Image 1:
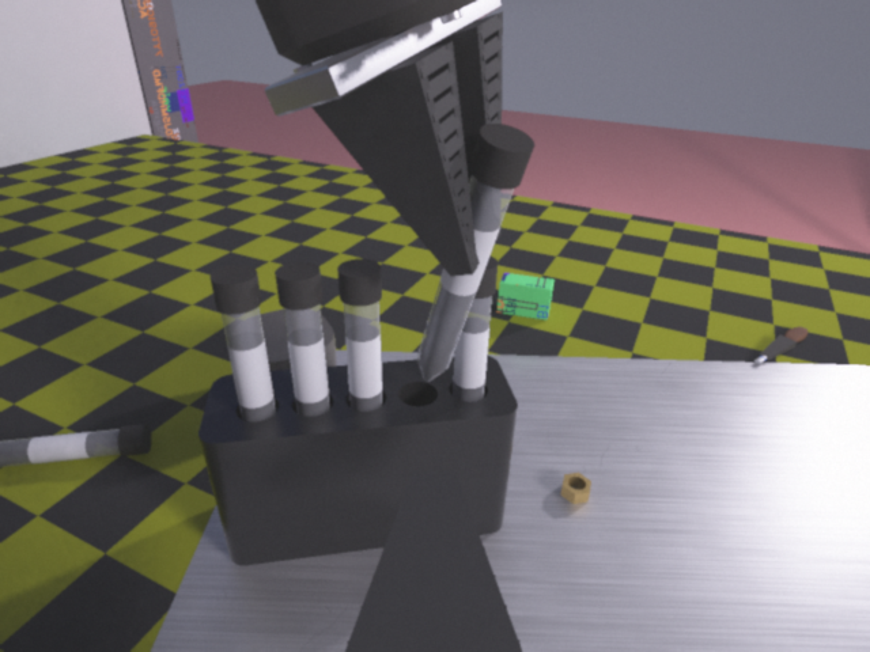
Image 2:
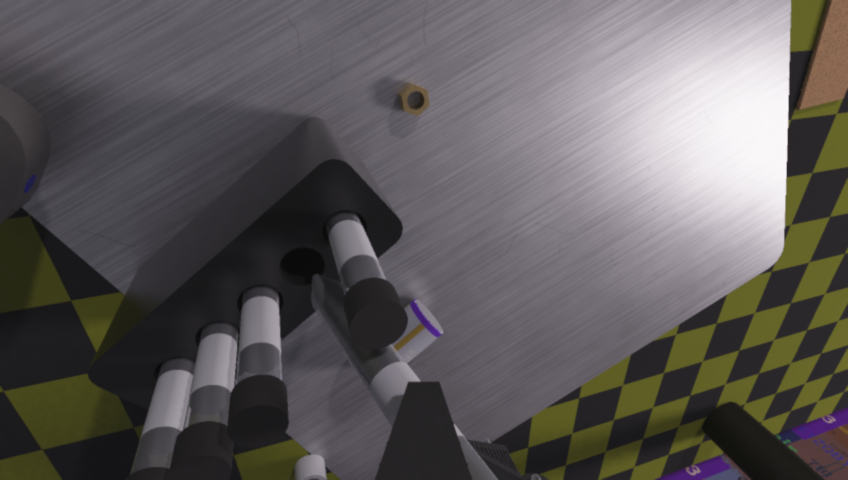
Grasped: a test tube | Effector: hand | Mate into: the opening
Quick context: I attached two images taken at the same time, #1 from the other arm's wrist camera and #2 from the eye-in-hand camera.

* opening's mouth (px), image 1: [418, 393]
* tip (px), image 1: [427, 378]
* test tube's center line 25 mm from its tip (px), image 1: [441, 335]
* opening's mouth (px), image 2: [302, 266]
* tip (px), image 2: [316, 277]
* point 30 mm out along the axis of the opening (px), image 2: [309, 315]
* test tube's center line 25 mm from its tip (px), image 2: [348, 322]
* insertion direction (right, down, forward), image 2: [-0.30, -0.44, 0.84]
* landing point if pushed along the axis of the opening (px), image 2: [313, 265]
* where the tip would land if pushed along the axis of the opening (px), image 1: [426, 396]
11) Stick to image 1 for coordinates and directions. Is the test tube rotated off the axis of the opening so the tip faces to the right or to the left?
left
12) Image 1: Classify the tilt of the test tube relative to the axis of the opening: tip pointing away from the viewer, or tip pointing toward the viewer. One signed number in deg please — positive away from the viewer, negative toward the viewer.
14
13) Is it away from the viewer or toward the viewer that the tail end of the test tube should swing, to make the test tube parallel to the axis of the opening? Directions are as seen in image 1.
away
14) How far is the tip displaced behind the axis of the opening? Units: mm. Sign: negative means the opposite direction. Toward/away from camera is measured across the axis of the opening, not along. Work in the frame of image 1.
-1.9
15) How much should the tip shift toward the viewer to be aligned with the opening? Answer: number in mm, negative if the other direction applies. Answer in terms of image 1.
-1.9
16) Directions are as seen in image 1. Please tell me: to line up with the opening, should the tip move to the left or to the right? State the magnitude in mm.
left, 3.5 mm
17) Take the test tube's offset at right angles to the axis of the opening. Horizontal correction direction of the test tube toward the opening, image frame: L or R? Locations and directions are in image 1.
L
